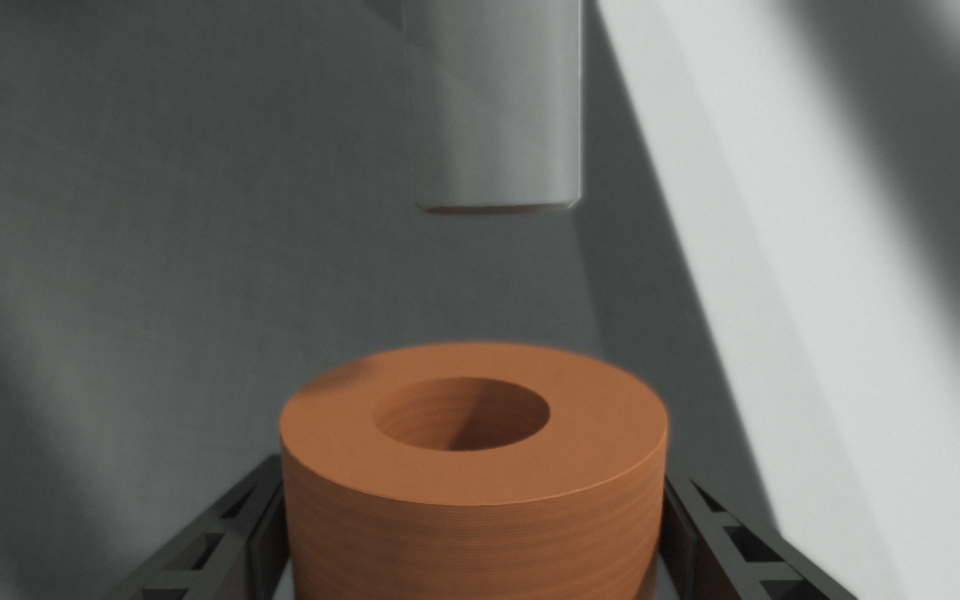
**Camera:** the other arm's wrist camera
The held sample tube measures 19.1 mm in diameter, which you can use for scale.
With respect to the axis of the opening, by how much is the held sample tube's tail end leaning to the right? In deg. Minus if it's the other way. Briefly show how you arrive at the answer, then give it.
Leading end at [496, 208]
10 mm back along its center line: [494, 117]
If it were straight, that would be at [496, 117]
The difference has a component of 2.3 px to the left
At about 9.01 px/mm, that's 2.3 / 9.01 = 0.3 mm
Its tail end leans asin(0.3 / 10) = 2° that way, so its leading end points to the right
So: -2
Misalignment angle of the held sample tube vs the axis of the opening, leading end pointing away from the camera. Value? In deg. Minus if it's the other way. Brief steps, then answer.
If it were straight, the held sample tube would be seen about 83° from end-on
It's seen about 85° from end-on
Its tail end leans 85 - 83 = 2° further from the camera, so its leading end points nearer to the camera
So: -2
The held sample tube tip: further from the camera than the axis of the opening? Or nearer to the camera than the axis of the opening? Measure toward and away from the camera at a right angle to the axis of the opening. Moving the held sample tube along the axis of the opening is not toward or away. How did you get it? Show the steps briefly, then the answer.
Leading end at [496, 208], opening at [461, 409]
Gap along the axis ≈ 23.3 mm
Pushed straight in, it lands at [496, 397]
Its miss has a component of 11.7 px further from the camera
Scale that way ≈ 3.34 px/mm
Offset = 11.7 / 3.34 = 3.5 mm
So: further
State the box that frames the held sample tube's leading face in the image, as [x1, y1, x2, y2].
[422, 202, 571, 215]
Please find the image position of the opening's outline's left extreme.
[372, 410]
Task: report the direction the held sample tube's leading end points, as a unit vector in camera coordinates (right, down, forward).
[0.03, 0.98, 0.22]
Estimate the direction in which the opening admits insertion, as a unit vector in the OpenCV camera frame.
[0.01, 0.97, 0.25]
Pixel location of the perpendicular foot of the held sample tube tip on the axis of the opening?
[458, 212]
